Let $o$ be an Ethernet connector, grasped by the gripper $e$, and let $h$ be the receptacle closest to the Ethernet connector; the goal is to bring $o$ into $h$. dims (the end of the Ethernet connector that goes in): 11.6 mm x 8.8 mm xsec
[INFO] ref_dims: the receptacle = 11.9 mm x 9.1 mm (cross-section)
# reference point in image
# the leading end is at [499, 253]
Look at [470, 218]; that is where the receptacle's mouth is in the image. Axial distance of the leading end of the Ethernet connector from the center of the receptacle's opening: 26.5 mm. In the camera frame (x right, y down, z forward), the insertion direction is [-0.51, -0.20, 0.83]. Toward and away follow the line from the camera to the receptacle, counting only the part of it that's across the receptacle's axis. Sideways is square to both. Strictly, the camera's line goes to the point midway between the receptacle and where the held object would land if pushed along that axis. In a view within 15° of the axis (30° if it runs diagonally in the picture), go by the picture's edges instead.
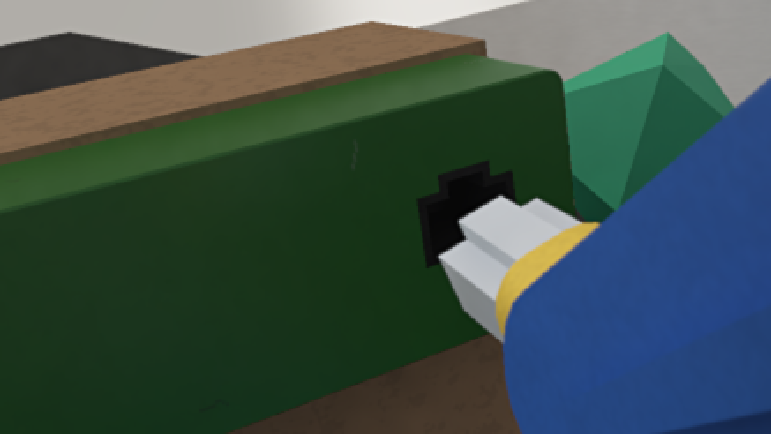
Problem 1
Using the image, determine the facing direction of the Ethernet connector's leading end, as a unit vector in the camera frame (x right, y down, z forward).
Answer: [-0.37, -0.23, 0.90]
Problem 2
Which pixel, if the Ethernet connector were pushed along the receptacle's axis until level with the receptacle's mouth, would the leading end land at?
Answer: [379, 198]
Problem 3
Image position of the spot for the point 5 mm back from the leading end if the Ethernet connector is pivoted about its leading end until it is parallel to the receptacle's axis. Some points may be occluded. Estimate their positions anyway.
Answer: [527, 266]
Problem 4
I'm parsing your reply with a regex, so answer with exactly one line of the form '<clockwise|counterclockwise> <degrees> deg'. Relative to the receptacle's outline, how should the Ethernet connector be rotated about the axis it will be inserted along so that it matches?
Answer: clockwise 17 deg
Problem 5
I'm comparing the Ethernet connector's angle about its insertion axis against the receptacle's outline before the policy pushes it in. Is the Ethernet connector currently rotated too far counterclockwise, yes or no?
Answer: Yes.
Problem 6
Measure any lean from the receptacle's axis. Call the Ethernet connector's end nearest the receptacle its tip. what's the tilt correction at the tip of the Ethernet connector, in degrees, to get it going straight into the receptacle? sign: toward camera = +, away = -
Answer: +7°
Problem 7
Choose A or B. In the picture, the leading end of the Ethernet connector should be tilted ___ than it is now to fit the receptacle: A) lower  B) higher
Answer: A
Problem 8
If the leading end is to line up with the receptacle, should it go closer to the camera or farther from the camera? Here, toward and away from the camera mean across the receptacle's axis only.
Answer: farther
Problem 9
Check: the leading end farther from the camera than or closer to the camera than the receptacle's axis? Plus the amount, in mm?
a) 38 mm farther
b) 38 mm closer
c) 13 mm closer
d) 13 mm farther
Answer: c
